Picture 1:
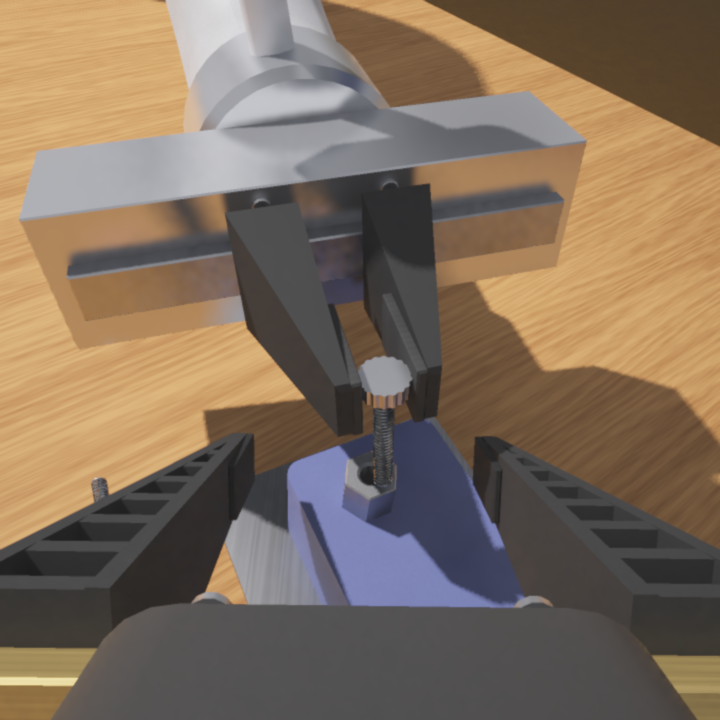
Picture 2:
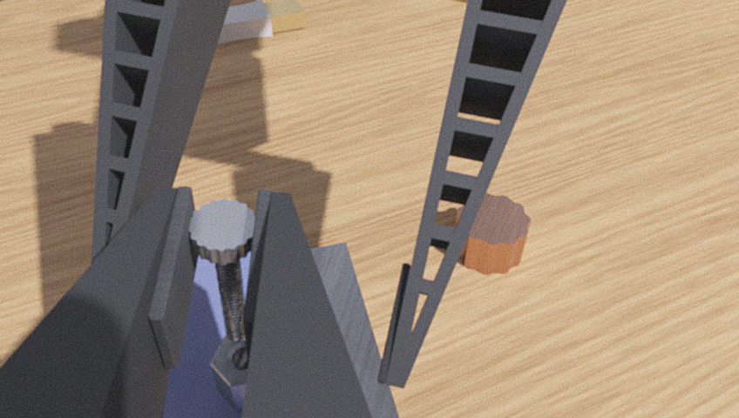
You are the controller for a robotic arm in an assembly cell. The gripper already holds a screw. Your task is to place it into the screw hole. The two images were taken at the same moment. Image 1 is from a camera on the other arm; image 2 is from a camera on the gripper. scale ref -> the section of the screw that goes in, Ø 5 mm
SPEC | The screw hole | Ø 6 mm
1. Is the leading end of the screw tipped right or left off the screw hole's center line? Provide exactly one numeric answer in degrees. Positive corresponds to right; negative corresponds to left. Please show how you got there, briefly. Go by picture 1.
Leading end at (382, 479)
30 mm back along its center line: (383, 399)
If it were straight, that would be at (397, 405)
The difference has a component of 14.2 px left
At about 4.55 px/mm, that's 14.2 / 4.55 = 3.1 mm
Its rear end leans asin(3.1 / 30) = 6° that way, so its leading end points right
So: 6
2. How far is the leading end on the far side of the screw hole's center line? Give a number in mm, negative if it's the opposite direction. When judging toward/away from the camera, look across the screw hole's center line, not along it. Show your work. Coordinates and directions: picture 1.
Picture 1: leading end at (382, 479), screw hole at (371, 473)
Picture 2: leading end at (236, 333), screw hole at (244, 355)
Let g be the gap along the axis, d the offset away from picture 1's camera, and s the offset to the right in picture 1
s ≈ 3.2 mm
In picture 1 it looks -0.8 mm out along the axis: 0.55 g + 0.84 d - 0.01 s = -0.8
In picture 2 it looks 5.3 mm out along the axis: 0.56 g - 0.62 d + 0.55 s = 5.3
Solving: g = 3.1 mm, d = -2.9 mm
So: -2.9
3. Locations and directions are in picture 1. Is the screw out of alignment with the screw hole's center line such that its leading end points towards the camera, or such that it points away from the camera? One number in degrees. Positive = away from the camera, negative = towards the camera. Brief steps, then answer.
If it were straight, the screw would be seen about 33° from end-on
It's seen about 35° from end-on
Its rear end leans 35 - 33 = 2° away from the camera, so its leading end points towards the camera
So: -2
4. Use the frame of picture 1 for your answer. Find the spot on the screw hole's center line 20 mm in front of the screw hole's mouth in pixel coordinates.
(378, 428)
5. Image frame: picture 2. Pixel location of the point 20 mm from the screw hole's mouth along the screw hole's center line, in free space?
(231, 300)
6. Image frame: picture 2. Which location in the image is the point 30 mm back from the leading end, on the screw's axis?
(226, 250)
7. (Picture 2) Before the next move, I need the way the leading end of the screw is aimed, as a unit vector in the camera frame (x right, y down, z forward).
[-0.09, 0.66, 0.75]
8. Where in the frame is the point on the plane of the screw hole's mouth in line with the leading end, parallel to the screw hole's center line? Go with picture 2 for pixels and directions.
(238, 340)
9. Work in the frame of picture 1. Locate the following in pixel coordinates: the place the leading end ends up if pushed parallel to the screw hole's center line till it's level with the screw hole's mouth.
(381, 485)
